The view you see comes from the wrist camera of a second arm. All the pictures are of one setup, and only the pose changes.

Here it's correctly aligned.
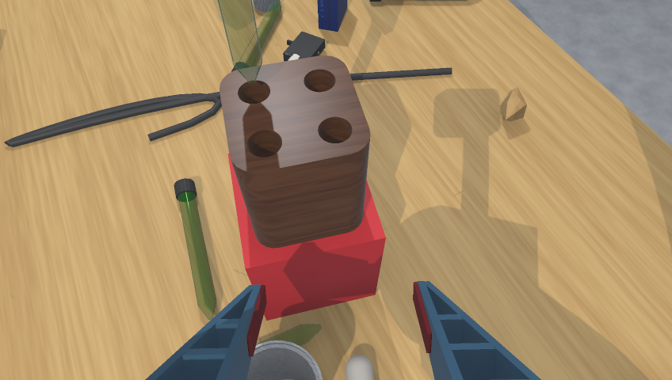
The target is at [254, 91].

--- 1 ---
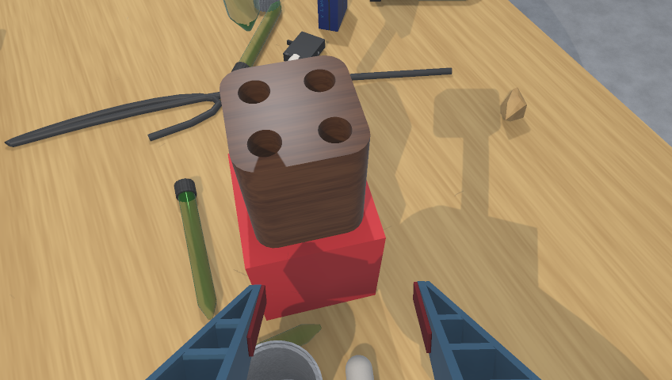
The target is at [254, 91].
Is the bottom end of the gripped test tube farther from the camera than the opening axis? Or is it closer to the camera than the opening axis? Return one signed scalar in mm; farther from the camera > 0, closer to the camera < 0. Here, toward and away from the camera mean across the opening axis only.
0.4
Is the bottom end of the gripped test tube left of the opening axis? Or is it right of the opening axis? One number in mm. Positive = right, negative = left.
2.4
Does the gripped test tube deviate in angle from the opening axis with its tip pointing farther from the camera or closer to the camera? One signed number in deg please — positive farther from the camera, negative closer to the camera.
15.5
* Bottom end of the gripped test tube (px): [248, 28]

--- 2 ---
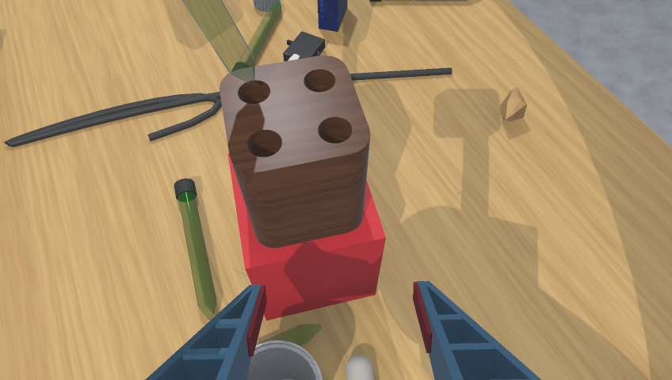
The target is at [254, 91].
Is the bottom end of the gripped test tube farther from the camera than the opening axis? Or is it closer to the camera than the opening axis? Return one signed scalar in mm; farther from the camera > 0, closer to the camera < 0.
0.2
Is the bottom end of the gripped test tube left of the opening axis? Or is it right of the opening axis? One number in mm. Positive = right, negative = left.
-0.1
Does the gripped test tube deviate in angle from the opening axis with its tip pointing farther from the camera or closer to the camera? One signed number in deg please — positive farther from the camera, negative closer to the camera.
2.1
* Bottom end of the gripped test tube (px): [251, 81]

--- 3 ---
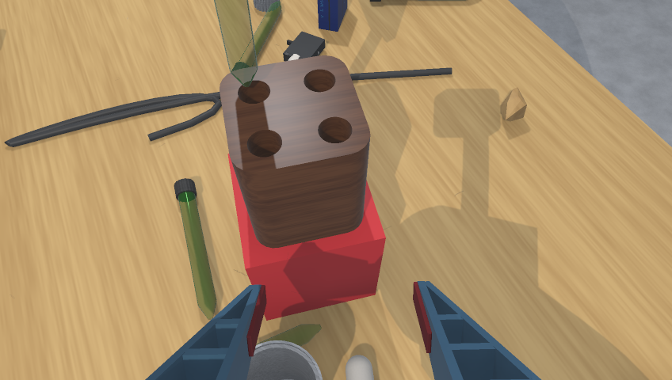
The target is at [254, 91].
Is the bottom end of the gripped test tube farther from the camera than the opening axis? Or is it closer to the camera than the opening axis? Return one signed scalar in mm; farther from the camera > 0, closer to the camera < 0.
4.1
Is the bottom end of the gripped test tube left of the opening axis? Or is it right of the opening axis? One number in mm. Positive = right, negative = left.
-2.1
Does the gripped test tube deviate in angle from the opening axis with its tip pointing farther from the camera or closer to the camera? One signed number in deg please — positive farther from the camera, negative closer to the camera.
5.2
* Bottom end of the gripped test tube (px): [246, 84]

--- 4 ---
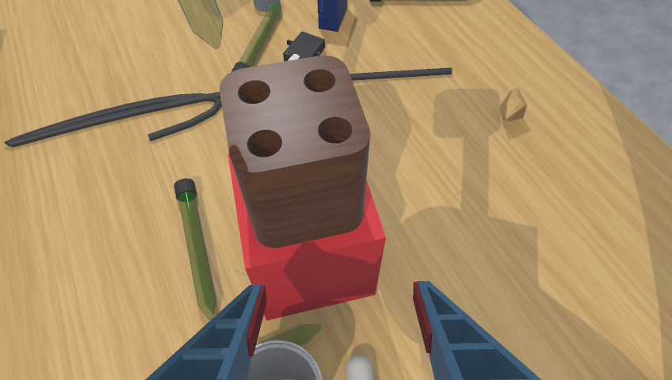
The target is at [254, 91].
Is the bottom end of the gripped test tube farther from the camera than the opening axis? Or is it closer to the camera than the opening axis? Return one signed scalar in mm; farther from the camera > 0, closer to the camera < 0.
-1.6
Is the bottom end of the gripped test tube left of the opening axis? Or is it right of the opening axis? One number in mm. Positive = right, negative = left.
-8.8
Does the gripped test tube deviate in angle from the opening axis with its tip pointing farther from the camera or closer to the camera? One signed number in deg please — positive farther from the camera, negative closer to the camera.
0.8
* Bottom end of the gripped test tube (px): [216, 46]

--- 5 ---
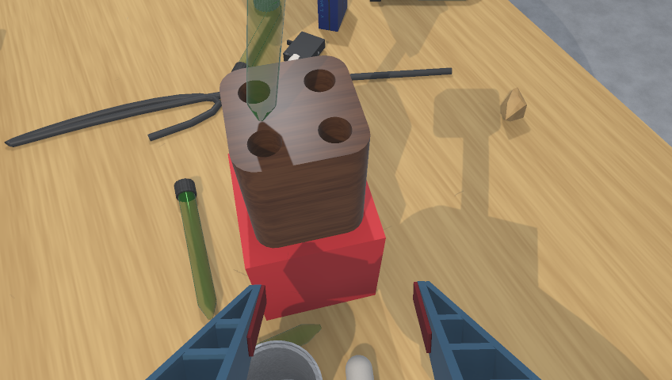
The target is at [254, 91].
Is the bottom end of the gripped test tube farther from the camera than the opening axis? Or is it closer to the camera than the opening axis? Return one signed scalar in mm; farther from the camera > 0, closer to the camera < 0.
-15.0
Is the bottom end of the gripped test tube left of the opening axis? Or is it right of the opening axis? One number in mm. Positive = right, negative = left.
0.4
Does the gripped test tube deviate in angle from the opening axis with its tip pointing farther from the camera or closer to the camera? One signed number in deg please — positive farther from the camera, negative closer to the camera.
4.2
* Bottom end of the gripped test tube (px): [260, 118]
